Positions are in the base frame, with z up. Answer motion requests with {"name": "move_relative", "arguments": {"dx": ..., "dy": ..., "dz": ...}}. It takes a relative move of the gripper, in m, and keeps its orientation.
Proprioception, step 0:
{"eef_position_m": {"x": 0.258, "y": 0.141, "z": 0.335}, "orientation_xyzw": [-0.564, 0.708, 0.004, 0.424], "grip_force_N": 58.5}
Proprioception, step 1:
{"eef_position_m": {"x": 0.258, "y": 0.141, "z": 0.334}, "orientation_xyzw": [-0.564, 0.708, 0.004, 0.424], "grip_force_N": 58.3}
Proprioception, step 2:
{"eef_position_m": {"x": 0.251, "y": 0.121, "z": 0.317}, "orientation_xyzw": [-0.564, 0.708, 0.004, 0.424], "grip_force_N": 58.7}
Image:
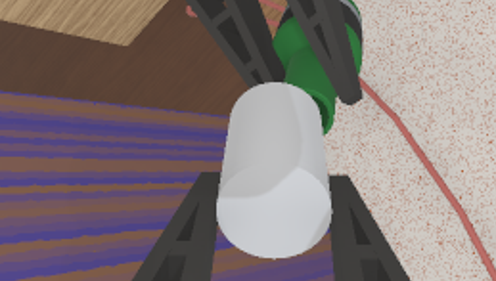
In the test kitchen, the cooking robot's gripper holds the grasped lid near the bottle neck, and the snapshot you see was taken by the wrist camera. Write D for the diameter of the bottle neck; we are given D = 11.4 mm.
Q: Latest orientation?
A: [-0.564, 0.708, 0.004, 0.424]
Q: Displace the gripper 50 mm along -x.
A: {"name": "move_relative", "arguments": {"dx": -0.050, "dy": 0.000, "dz": 0.000}}
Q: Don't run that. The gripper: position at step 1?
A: {"x": 0.258, "y": 0.141, "z": 0.334}
